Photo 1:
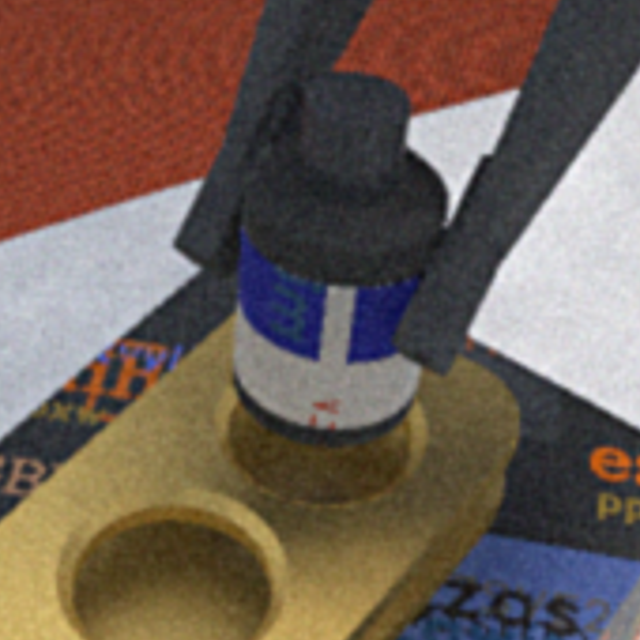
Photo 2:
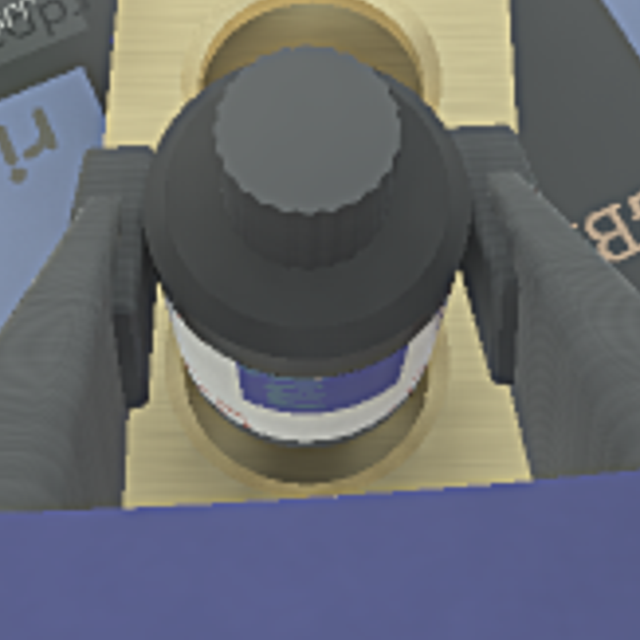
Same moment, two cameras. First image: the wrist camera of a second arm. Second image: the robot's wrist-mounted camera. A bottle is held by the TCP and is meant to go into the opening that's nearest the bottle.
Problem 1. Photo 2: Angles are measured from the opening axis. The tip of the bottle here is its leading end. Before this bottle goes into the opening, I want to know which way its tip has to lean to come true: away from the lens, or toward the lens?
Toward the lens
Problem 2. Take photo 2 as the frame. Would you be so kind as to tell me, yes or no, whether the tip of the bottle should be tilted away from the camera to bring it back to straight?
No
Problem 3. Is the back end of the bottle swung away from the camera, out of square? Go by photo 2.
No
